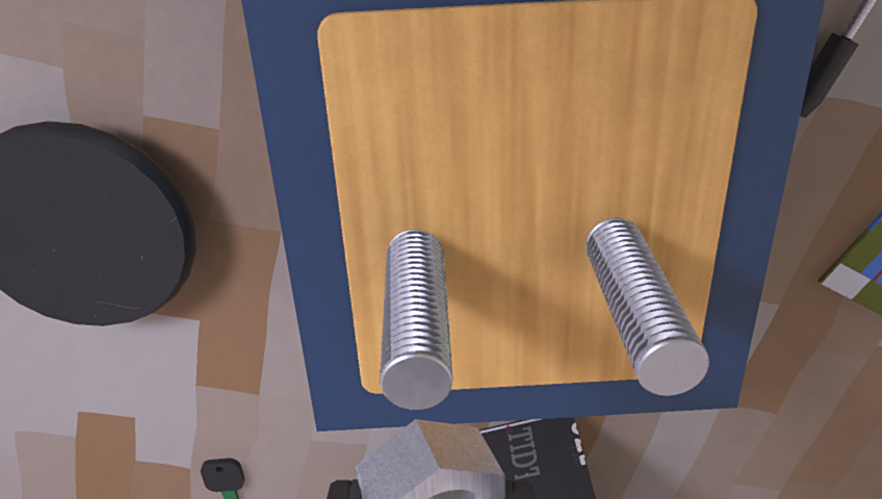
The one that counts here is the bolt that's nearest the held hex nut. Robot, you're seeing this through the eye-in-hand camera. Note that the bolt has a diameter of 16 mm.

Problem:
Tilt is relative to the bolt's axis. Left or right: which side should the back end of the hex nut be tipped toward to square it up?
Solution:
Left
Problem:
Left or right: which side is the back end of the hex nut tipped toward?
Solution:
Right
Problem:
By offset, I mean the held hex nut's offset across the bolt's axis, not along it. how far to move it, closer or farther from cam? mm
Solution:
closer, 12 mm
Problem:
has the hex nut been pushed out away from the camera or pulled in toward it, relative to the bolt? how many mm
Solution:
pushed out away from the camera, 12 mm
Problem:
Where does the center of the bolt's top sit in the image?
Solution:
(416, 384)
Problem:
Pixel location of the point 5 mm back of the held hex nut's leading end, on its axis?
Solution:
(428, 488)
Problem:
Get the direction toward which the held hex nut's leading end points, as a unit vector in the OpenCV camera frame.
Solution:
[-0.35, -0.48, 0.80]
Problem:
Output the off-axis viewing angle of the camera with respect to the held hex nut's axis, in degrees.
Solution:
50.1
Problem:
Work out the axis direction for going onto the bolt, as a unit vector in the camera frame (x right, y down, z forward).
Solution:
[-0.04, -0.51, 0.86]
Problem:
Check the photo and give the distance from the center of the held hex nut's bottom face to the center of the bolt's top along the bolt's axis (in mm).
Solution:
13
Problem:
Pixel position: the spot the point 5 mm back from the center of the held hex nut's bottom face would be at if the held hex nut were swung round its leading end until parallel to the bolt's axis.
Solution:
(420, 489)
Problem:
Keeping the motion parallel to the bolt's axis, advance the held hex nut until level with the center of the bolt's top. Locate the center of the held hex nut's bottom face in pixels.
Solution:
(419, 424)
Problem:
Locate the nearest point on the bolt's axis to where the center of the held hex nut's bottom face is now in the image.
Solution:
(417, 428)
